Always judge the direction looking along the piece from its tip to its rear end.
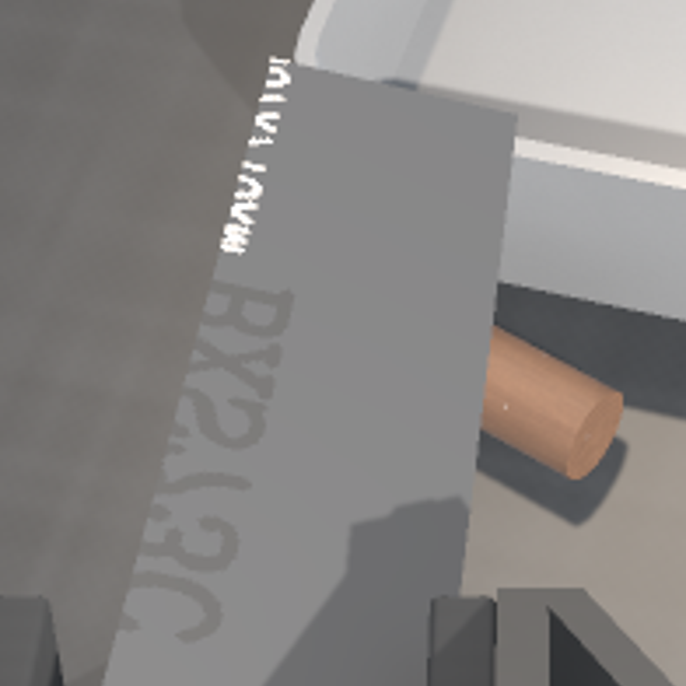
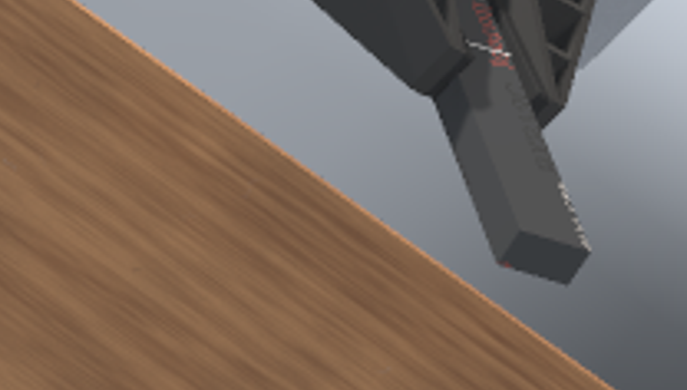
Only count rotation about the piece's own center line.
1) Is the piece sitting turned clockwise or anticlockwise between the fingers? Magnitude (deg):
13° anticlockwise
